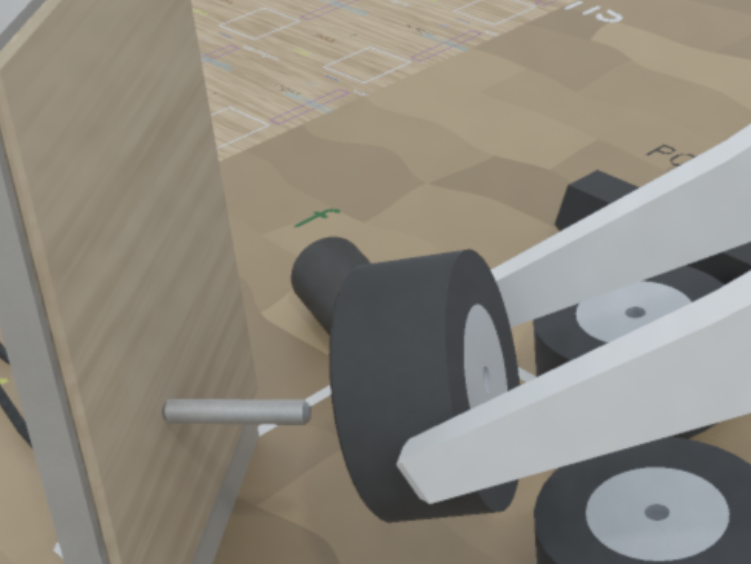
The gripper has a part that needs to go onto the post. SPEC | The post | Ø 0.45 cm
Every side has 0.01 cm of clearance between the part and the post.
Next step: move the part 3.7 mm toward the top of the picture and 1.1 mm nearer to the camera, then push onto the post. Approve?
No. That move goes the wrong way. Swing the part's rear end 7 degrees toward the bottom of the picture and 9 degrees further from the camera, pivoting on its leading end. Move the part 3.7 mm toward the bottom of the picture and 1.1 mm nearer to the camera. Then slide it straight on.
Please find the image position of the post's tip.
(309, 412)
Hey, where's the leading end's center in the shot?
(376, 392)
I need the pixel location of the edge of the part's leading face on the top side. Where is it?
(363, 265)
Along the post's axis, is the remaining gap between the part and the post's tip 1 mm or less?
no
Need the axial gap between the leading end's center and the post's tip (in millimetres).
11.9 mm
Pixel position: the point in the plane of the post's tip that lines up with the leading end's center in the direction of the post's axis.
(311, 392)
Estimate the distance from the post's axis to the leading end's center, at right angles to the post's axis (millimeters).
3.9 mm
